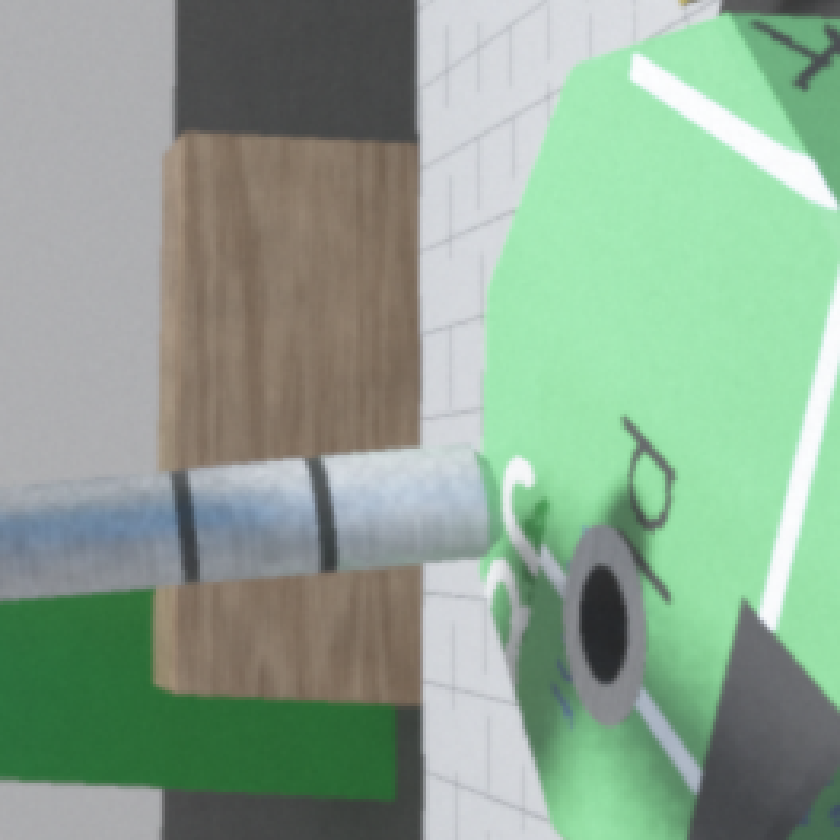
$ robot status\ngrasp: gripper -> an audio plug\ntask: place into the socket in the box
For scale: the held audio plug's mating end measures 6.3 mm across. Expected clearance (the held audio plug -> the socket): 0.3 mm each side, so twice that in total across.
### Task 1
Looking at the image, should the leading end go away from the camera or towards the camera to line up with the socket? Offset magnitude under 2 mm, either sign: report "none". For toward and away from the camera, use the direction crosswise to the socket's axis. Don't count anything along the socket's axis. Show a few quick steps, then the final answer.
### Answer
Leading end at (492, 499), socket at (603, 624)
Gap along the axis ≈ 9.0 mm
Pushed straight in, it lands at (652, 507)
Its miss has a component of 52.1 px towards the camera
Scale that way ≈ 7.51 px/mm
Offset = 52.1 / 7.51 = 6.9 mm
Answer: Away
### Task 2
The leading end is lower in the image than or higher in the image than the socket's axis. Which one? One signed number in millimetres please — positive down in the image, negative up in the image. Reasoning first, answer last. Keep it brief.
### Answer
Leading end at (492, 499), socket at (603, 624)
Gap along the axis ≈ 9.0 mm
Pushed straight in, it lands at (652, 507)
Its miss has a component of 119.5 px up in the image
Scale that way ≈ 17.85 px/mm
Offset = 119.5 / 17.85 = 6.7 mm
Answer: -6.7
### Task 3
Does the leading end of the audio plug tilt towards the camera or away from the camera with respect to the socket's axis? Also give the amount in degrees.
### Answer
Towards, 9 degrees
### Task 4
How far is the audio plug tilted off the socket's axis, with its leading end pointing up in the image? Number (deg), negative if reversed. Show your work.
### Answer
Leading end at (492, 499)
20 mm back along its center line: (131, 531)
If it were straight, that would be at (133, 481)
The difference has a component of 49.7 px down in the image
At about 18.07 px/mm, that's 49.7 / 18.07 = 2.8 mm
Its rear end leans asin(2.8 / 20) = 8° that way, so its leading end points up in the image
Answer: 8
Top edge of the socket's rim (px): (602, 564)
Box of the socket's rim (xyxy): [579, 564, 629, 685]
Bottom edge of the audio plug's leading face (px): (498, 539)
